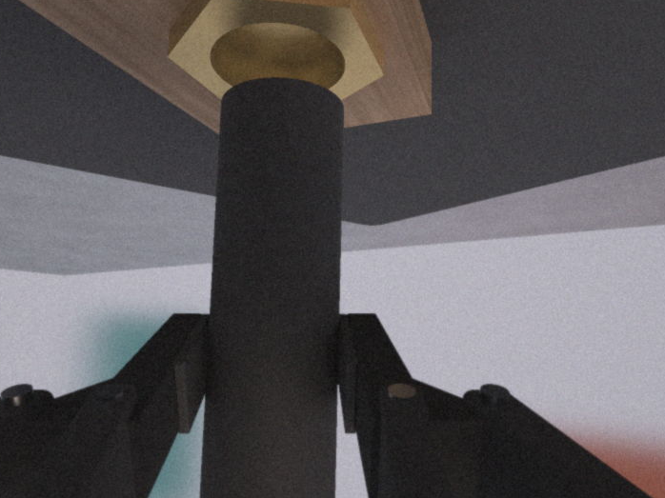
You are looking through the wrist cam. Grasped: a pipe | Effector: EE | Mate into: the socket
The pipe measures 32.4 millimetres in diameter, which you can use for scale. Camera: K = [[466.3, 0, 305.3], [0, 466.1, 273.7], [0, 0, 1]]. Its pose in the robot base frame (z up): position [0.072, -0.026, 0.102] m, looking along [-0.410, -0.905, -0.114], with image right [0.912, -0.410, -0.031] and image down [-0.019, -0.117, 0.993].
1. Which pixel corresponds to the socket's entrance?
(278, 66)

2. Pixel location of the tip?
(282, 109)

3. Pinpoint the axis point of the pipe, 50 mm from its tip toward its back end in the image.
(275, 298)

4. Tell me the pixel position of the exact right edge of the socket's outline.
(344, 70)

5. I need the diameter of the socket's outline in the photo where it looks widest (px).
136 px

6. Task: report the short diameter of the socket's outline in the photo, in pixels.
75 px

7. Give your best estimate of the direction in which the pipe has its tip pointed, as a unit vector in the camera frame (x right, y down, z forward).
[0.03, -0.99, 0.11]

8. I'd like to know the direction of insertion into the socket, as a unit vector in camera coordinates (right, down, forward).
[0.03, -0.99, 0.11]

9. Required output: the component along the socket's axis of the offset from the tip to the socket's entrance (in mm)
11 mm

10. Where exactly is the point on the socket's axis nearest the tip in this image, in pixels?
(276, 106)

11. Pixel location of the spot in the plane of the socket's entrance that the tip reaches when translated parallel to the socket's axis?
(284, 70)

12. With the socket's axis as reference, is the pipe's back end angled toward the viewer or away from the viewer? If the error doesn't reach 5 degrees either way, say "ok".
ok

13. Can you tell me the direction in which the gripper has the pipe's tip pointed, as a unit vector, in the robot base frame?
[0.00, 0.00, -1.00]

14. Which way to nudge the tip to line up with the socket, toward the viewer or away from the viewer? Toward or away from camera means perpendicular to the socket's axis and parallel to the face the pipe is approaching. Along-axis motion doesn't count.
toward

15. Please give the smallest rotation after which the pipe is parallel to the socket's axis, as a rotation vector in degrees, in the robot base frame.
[0, 0, 0]

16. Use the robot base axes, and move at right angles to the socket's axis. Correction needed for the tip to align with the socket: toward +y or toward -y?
+y
